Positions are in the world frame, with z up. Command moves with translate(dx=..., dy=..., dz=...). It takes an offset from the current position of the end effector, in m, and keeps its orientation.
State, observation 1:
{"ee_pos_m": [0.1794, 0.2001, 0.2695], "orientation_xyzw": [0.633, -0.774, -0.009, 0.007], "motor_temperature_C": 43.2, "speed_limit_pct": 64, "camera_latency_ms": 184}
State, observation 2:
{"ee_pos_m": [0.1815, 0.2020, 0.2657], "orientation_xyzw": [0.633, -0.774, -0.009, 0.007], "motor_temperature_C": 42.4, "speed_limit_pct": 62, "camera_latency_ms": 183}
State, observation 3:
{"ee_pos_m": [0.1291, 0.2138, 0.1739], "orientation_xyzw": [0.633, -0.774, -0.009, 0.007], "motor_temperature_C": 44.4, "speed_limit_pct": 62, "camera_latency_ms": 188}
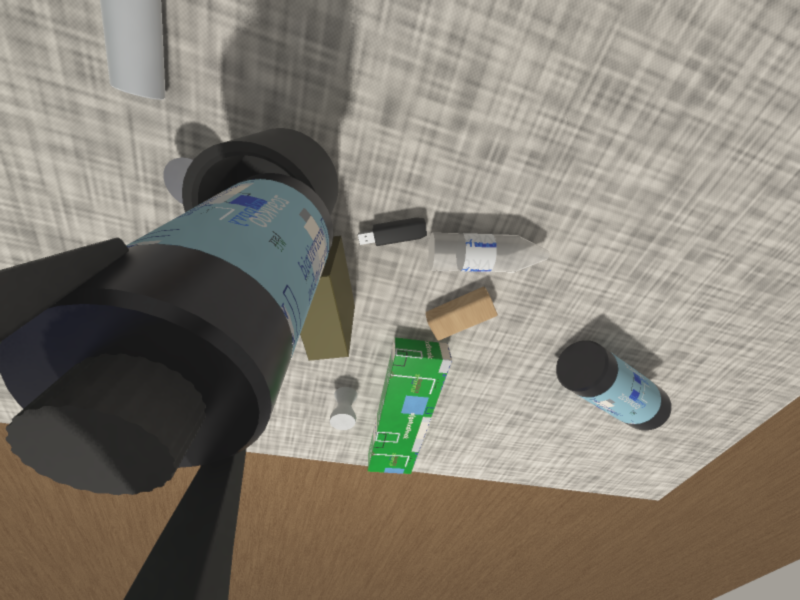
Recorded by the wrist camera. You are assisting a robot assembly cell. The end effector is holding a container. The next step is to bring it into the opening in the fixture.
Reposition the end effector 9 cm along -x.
translate(dx=-0.0900, dy=0.0000, dz=0.0000)
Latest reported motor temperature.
44.4 C
